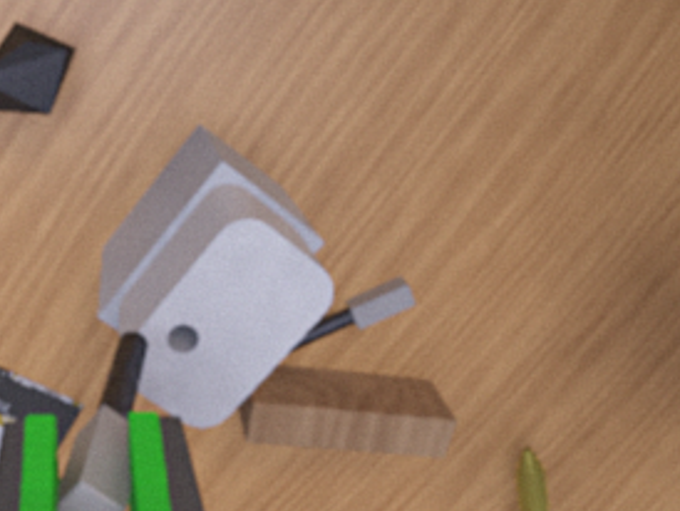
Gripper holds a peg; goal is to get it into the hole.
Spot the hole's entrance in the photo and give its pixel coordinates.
(183, 338)

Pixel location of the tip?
(133, 344)

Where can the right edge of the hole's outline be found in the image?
(199, 337)

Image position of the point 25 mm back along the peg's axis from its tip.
(119, 395)

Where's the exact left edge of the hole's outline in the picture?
(167, 340)

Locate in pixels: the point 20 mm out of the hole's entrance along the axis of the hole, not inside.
(189, 375)

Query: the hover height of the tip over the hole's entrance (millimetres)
8.7

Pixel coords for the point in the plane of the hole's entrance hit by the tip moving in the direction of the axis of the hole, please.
(132, 329)

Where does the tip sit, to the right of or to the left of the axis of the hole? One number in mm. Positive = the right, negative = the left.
-12.8

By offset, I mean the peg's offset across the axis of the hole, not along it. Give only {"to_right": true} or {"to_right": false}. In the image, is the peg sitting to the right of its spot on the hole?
{"to_right": false}

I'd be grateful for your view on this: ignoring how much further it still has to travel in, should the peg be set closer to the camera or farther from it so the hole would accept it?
farther

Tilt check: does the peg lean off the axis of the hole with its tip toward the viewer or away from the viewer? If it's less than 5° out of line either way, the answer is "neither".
neither

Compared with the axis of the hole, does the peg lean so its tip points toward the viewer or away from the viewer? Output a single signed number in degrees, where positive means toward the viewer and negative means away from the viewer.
0.3

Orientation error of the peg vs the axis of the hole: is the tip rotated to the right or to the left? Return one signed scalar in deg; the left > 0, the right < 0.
-7.7

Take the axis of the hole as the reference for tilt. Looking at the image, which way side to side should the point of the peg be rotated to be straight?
Left
